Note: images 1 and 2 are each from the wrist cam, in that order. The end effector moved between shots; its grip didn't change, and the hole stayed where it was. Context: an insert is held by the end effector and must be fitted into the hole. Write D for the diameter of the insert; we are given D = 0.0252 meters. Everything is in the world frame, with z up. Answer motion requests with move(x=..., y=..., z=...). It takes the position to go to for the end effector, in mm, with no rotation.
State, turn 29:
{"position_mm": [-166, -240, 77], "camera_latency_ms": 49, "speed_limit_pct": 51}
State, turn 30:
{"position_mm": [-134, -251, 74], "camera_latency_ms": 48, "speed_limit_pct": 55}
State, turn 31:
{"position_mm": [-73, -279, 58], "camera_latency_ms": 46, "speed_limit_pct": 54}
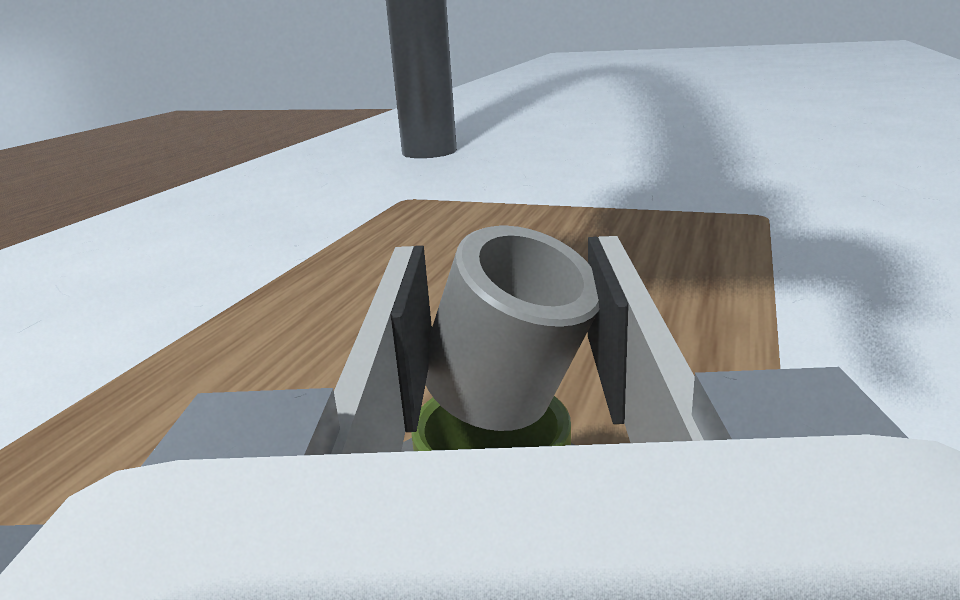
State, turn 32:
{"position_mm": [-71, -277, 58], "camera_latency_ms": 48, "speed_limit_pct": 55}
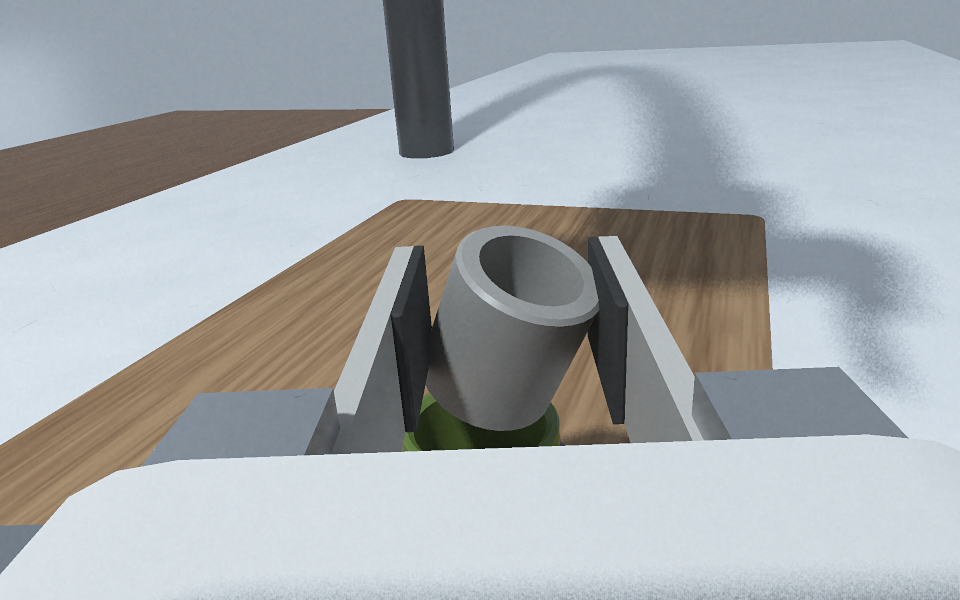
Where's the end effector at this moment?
[-71, -277, 58]
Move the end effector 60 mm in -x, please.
move(x=-131, y=-277, z=58)
